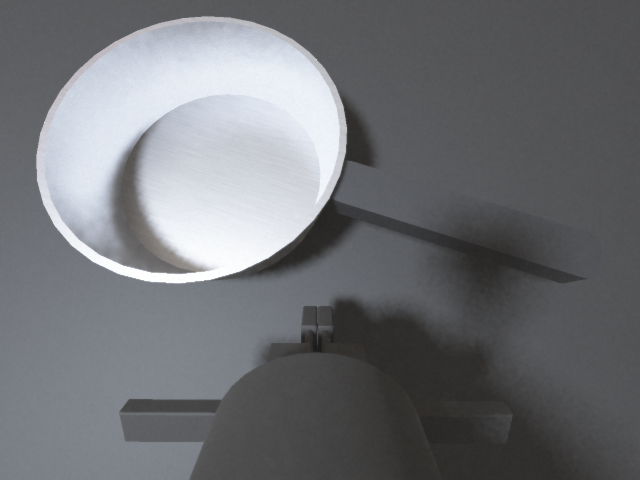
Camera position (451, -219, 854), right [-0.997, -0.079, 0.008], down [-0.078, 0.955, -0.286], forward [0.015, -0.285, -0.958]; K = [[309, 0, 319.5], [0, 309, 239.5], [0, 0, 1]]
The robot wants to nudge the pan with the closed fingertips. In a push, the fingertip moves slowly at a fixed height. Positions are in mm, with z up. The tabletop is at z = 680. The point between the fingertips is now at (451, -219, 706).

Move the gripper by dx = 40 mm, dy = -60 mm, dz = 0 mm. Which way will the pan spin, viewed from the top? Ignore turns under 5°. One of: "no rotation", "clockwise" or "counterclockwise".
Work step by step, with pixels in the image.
The push goes from (317, 331) to (249, 205).
In the image, it goes mostly up.
The center of mass is at (229, 168). Projected to the push's height, it's at (224, 160).
The push's line passes through the center of mass.
Pushing up, through the center of mass, slides it with almost no turn.
Answer: no rotation

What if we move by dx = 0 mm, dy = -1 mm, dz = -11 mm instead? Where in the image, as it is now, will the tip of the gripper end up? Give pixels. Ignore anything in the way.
(317, 330)

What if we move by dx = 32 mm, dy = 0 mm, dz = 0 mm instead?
(248, 325)
